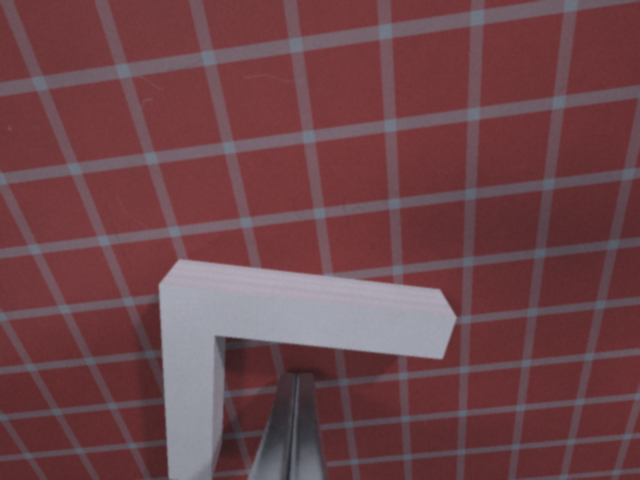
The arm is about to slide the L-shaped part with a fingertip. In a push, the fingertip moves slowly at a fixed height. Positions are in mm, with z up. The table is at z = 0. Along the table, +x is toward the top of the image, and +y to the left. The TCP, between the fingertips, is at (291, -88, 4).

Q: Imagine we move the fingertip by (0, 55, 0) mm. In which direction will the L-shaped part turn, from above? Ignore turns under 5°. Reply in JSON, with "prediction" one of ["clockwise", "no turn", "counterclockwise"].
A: {"prediction": "clockwise"}

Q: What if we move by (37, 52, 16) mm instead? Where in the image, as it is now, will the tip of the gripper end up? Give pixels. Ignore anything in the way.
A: (112, 328)

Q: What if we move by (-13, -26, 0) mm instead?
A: (365, 408)

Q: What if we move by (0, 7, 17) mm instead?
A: (273, 420)
